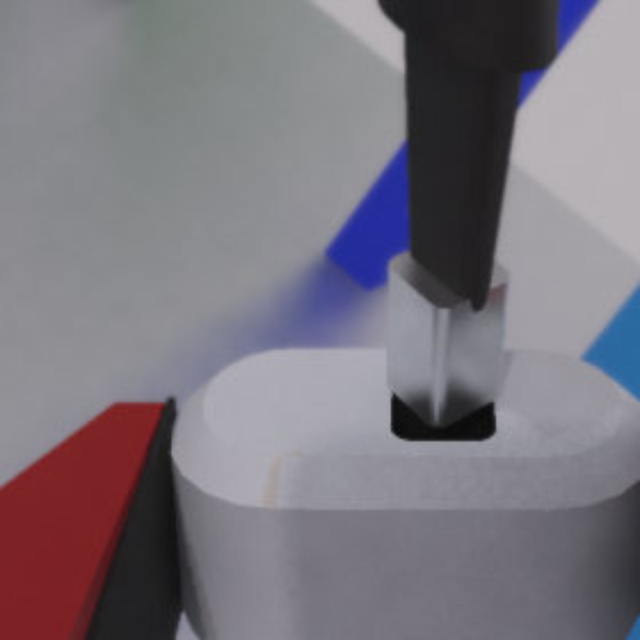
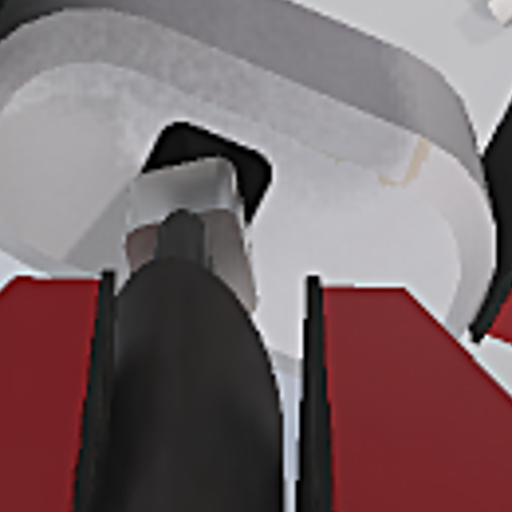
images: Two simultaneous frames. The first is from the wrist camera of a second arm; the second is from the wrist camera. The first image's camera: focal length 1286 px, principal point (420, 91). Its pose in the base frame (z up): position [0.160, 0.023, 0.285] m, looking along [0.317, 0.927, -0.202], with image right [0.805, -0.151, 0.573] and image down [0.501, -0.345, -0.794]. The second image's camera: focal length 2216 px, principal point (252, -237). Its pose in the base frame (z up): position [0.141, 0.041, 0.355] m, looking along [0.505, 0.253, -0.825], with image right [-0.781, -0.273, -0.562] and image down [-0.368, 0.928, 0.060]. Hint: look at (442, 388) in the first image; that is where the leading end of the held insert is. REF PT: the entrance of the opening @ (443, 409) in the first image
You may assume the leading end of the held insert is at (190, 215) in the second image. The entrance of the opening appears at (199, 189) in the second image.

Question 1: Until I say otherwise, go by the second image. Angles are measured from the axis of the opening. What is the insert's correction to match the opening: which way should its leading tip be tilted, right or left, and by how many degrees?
Right, 2 degrees
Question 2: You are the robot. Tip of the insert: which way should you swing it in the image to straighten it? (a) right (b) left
a
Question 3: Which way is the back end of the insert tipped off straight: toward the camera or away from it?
The back end is tipped toward the camera.
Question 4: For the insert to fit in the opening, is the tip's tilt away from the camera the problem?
Yes
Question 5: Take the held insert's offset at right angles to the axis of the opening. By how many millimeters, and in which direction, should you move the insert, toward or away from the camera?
1 mm toward the camera
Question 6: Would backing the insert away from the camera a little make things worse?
Yes
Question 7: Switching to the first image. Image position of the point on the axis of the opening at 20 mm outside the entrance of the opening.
(447, 145)
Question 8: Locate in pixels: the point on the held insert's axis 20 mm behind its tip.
(456, 149)
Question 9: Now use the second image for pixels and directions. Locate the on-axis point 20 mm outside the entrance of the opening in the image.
(188, 362)
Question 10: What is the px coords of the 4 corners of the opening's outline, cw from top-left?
(168, 113), (281, 161), (230, 263), (118, 217)
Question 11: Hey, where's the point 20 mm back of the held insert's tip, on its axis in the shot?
(192, 334)
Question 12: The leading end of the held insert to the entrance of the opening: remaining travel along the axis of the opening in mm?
1 mm
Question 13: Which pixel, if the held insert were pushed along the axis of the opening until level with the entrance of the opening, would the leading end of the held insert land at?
(190, 209)
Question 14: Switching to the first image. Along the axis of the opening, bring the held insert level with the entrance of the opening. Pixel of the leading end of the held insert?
(442, 397)
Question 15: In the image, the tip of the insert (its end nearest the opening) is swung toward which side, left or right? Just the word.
left
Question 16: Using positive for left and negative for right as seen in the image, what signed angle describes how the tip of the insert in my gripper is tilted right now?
2°
